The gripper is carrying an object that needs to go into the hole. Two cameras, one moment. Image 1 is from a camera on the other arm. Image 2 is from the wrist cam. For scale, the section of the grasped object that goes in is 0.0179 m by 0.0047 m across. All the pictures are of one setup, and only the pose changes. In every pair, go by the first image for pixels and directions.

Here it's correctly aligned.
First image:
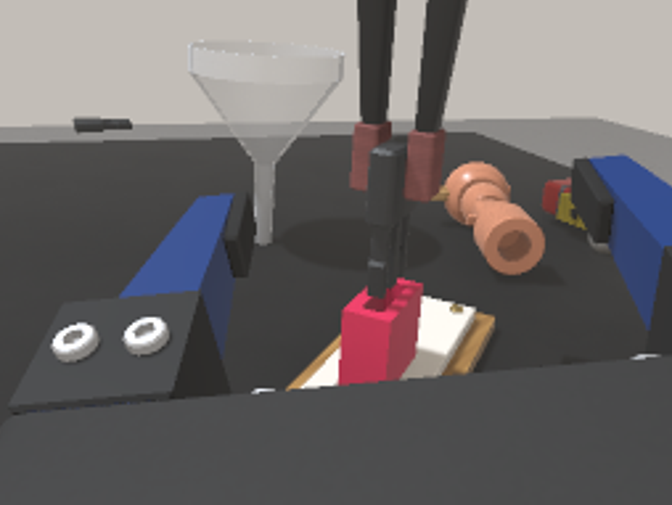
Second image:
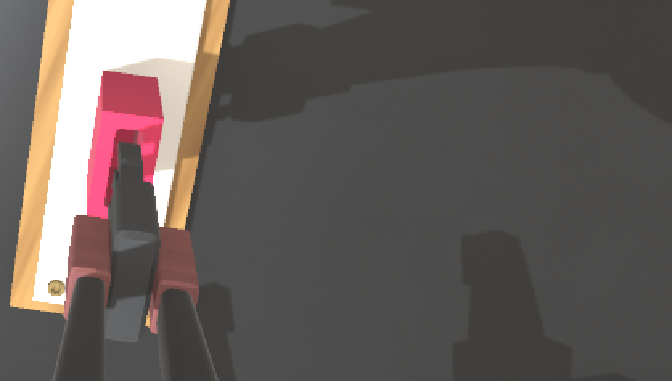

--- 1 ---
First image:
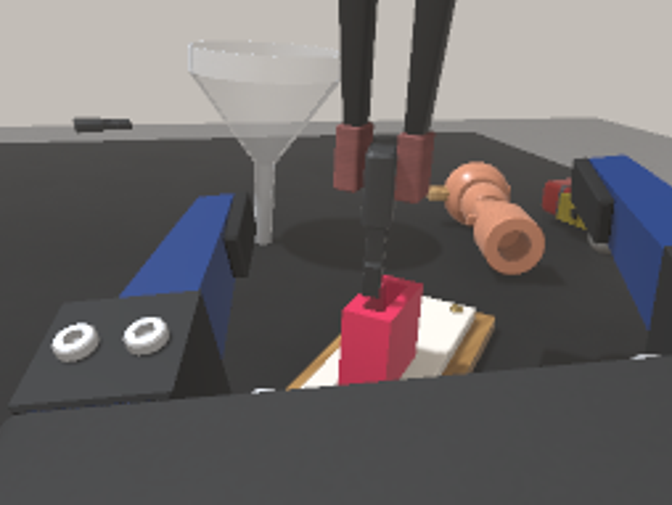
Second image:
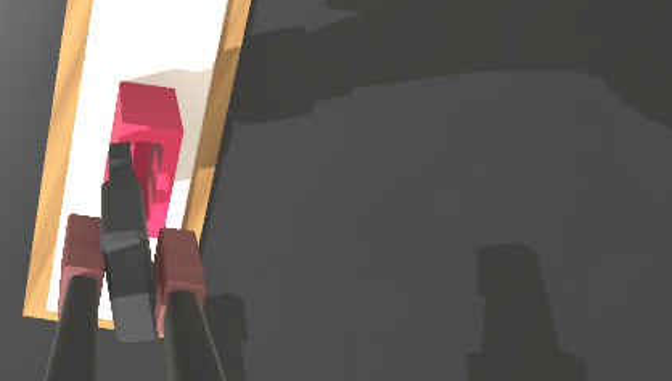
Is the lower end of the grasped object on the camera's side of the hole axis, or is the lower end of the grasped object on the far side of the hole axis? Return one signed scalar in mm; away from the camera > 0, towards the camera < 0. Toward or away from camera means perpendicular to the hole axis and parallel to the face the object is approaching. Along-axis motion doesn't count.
3.0
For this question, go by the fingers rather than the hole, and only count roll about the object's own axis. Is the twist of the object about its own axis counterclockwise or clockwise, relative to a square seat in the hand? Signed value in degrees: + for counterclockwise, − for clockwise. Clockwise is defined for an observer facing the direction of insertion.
16.4
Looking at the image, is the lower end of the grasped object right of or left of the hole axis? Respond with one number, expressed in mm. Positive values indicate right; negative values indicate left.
-3.5
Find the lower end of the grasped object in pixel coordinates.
(373, 284)
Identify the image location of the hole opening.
(385, 296)
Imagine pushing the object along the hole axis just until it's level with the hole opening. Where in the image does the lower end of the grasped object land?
(372, 290)
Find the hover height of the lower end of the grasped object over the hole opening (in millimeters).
1.7

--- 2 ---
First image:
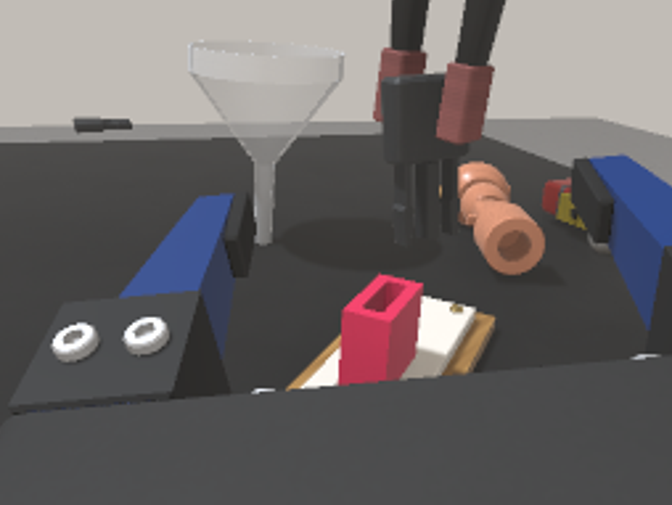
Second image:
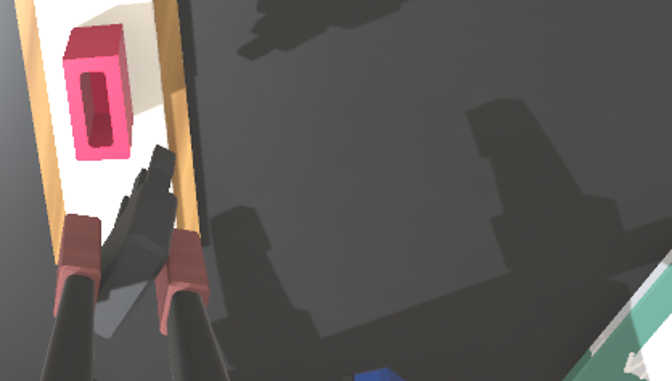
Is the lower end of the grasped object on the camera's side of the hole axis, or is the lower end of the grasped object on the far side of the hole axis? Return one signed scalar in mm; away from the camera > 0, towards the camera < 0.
-10.1
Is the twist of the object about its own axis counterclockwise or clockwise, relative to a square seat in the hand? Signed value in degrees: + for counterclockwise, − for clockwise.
-18.8
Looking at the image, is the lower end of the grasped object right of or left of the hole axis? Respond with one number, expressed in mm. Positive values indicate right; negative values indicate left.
9.2
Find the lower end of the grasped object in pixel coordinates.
(426, 238)
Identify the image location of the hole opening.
(385, 296)
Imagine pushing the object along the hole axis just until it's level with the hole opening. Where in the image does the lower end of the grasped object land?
(418, 316)
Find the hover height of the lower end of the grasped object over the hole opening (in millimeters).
21.1

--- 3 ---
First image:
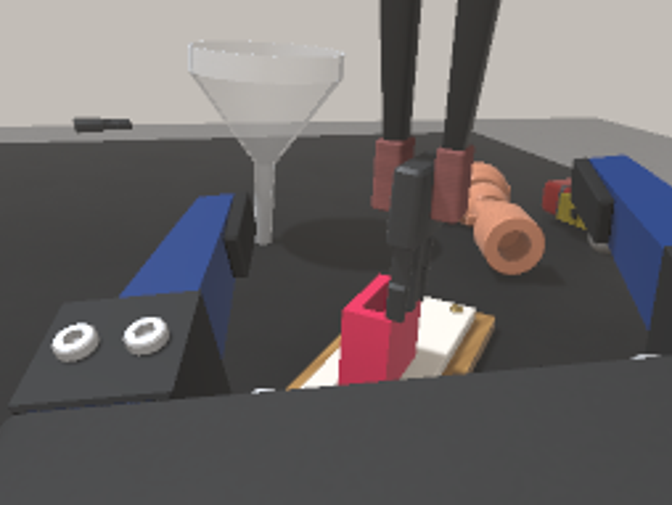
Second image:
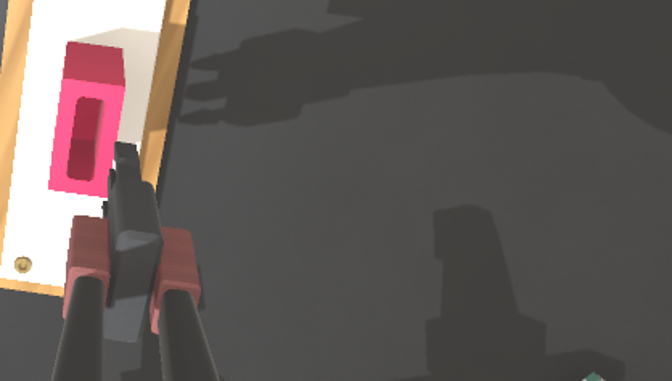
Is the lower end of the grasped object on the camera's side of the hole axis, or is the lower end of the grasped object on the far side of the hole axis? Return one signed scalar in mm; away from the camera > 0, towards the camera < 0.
-8.9
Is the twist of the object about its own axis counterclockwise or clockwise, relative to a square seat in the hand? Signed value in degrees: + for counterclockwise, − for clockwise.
-2.0
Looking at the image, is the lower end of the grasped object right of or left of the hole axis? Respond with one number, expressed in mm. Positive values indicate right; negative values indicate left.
5.5
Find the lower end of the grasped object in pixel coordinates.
(405, 308)
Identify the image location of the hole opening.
(385, 296)
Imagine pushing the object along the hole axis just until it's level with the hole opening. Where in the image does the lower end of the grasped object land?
(404, 313)
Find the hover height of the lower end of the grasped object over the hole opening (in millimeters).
1.3

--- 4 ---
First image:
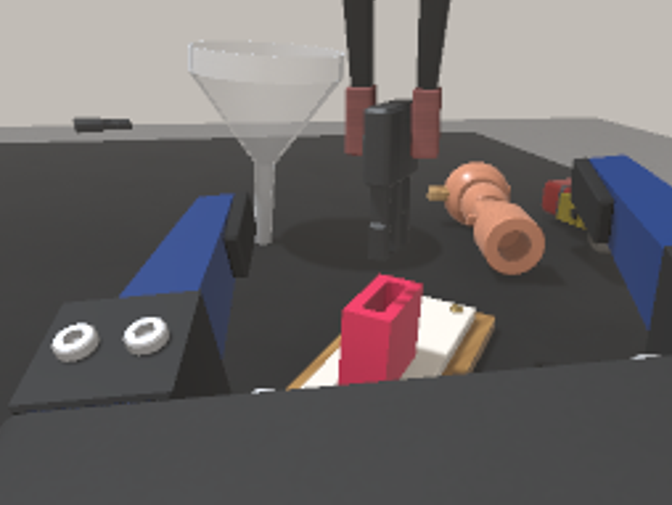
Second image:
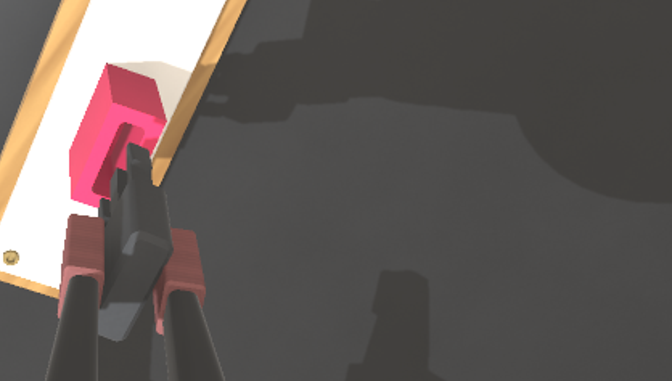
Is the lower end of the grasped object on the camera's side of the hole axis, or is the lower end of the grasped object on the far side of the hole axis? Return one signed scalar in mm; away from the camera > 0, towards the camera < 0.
2.9
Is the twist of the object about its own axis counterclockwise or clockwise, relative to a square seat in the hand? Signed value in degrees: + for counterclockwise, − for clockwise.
-15.5
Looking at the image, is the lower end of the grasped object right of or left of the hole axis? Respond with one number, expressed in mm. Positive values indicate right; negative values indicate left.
0.2
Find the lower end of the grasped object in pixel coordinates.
(389, 250)
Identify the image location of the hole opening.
(385, 296)
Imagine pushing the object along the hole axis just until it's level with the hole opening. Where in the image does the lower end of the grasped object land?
(386, 291)
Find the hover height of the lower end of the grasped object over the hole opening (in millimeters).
12.0
